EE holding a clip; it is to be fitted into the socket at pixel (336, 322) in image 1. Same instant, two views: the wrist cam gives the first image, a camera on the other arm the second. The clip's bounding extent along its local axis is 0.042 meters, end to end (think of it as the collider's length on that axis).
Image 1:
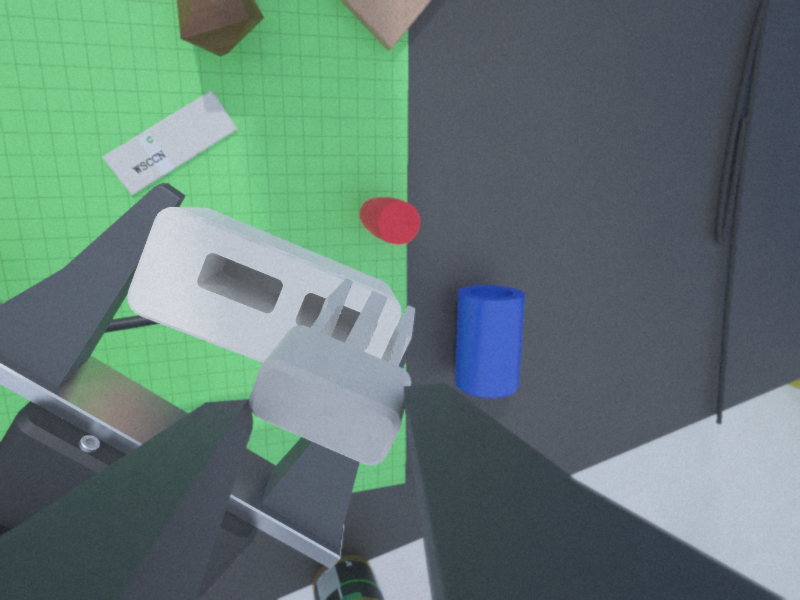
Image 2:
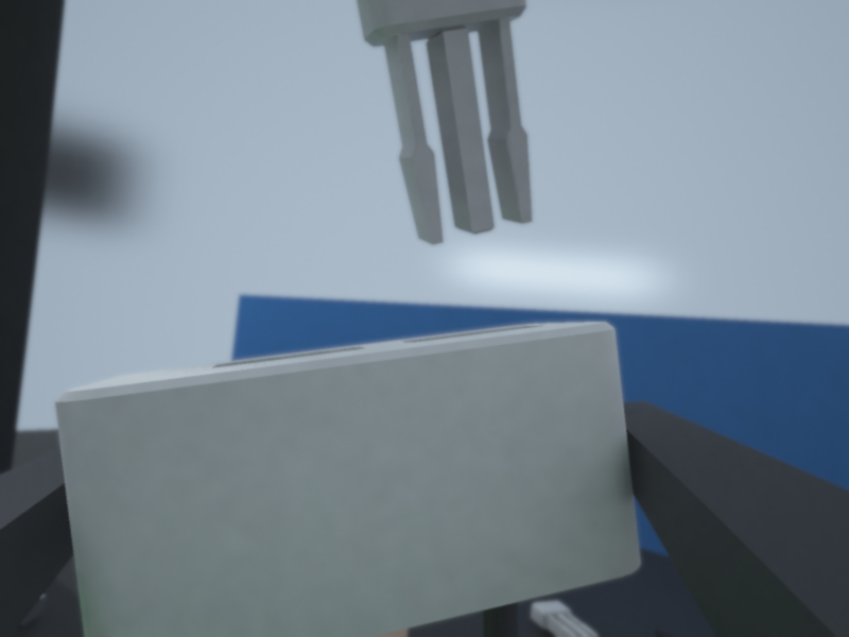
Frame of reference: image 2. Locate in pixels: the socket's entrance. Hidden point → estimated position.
(471, 333)
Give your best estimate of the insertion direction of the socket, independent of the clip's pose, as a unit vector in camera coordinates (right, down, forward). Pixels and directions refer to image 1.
[-0.09, -0.17, 0.98]
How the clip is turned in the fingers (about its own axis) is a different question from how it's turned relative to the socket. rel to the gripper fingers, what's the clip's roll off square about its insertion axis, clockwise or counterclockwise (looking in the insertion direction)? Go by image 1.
clockwise
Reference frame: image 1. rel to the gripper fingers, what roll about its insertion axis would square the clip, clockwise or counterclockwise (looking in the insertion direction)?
counterclockwise
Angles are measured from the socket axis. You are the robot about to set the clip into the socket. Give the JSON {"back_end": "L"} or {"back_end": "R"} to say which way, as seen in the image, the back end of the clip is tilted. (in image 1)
{"back_end": "L"}
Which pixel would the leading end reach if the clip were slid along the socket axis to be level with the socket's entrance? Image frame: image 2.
(485, 329)
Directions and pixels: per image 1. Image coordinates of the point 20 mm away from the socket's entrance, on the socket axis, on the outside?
(335, 341)
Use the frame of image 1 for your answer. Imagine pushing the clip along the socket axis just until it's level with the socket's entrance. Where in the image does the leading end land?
(370, 297)
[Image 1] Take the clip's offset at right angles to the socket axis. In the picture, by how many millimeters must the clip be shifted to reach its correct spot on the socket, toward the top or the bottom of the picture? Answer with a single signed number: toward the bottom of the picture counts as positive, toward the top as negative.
+5.9 mm
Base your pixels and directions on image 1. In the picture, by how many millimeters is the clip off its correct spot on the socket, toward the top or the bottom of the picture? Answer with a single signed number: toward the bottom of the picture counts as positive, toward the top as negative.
-5.9 mm
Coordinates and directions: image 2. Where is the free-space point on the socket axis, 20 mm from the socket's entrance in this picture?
(454, 190)
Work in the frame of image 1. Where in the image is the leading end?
(373, 308)
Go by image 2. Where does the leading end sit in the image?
(474, 230)
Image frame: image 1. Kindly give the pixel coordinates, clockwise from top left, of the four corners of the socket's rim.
(307, 290), (379, 320), (365, 352), (293, 324)
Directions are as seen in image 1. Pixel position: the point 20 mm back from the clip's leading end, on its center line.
(354, 349)
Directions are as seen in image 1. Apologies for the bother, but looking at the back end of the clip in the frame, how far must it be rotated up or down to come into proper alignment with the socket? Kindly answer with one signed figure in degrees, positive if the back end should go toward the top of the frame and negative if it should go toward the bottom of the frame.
+11.9°
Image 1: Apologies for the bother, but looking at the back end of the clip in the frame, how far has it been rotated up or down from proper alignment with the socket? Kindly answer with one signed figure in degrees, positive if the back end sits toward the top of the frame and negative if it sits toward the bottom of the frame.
-11.9°
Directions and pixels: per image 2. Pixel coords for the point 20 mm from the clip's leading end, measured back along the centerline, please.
(454, 93)
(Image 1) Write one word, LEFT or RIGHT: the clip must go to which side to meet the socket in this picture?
LEFT
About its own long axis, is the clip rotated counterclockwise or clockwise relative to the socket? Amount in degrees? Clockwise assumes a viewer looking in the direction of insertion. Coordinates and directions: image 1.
0.7° counterclockwise
